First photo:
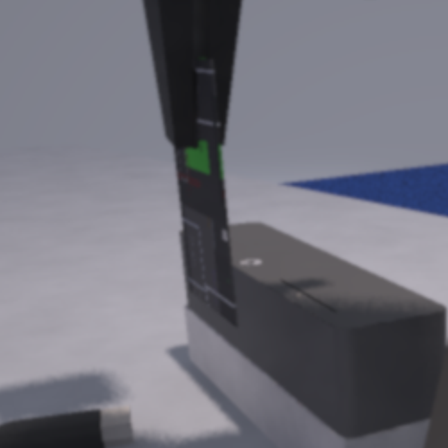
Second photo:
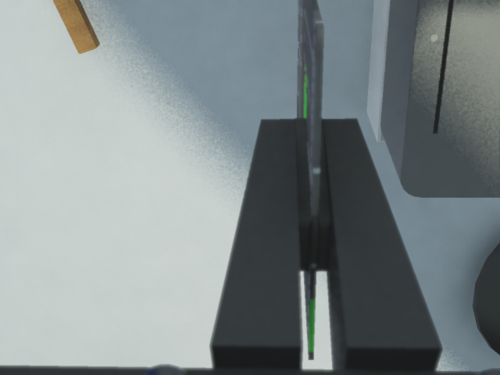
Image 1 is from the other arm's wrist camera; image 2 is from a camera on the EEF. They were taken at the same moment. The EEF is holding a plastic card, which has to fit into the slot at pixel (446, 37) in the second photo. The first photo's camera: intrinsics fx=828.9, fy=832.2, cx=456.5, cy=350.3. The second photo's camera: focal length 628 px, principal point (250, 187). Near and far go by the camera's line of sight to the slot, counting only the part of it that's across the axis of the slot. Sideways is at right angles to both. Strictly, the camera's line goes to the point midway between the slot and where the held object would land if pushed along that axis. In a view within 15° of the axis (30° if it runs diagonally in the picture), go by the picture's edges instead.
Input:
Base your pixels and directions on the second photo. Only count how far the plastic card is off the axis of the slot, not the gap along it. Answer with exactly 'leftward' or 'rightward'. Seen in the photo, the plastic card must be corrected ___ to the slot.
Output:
rightward
